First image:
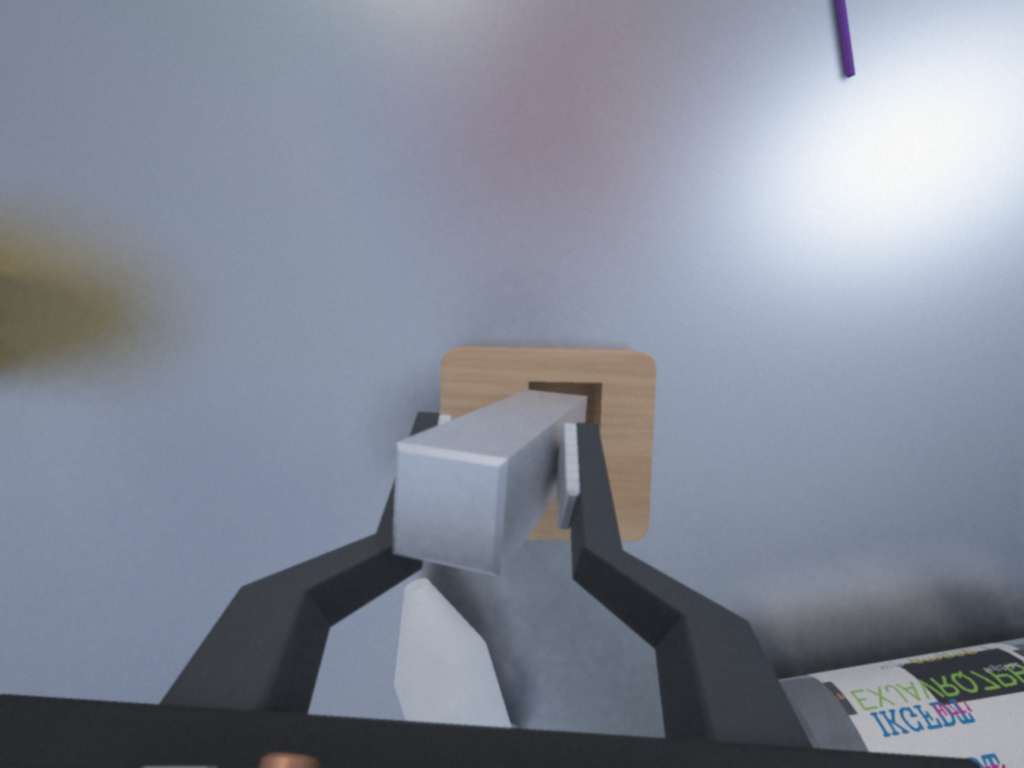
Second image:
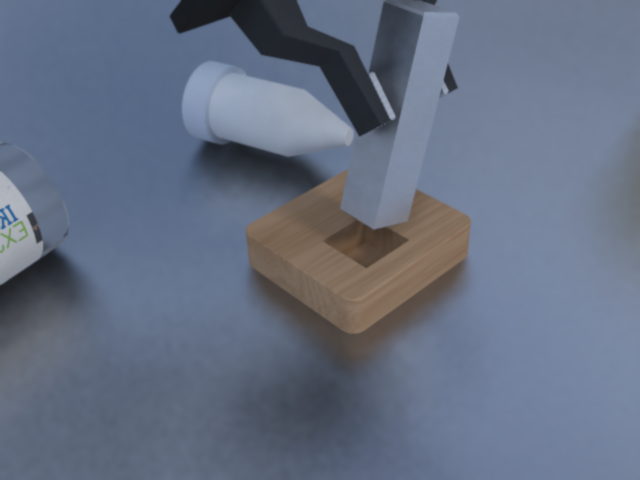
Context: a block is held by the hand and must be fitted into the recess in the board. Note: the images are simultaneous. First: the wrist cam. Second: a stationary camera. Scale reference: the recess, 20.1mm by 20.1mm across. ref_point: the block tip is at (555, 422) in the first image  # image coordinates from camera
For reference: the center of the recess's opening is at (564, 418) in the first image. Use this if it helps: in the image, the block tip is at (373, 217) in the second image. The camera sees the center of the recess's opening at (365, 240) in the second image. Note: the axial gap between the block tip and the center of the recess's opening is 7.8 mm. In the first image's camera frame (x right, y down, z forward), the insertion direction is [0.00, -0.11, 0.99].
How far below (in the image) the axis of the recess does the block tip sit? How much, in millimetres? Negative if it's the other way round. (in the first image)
-0.4

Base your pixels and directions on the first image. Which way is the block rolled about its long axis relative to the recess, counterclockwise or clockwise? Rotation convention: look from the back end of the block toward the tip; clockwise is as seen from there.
Clockwise

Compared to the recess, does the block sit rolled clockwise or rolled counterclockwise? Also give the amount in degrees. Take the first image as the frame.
3° clockwise

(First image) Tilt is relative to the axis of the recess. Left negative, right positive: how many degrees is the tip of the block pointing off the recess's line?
17°

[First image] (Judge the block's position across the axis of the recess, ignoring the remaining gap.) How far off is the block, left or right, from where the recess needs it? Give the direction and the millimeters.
3.2 mm left
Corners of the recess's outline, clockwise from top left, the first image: (528, 381), (602, 382), (599, 455), (526, 453)
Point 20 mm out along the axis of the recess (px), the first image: (572, 433)
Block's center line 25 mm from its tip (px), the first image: (529, 442)
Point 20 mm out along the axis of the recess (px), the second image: (365, 189)
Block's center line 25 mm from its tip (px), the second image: (390, 144)
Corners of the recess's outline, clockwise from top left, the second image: (322, 241), (365, 214), (409, 240), (366, 268)
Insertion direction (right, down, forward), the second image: [0.04, 0.79, 0.61]
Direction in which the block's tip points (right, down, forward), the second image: [-0.18, 0.88, 0.43]
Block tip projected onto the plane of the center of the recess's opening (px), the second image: (373, 236)
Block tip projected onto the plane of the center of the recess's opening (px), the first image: (552, 417)
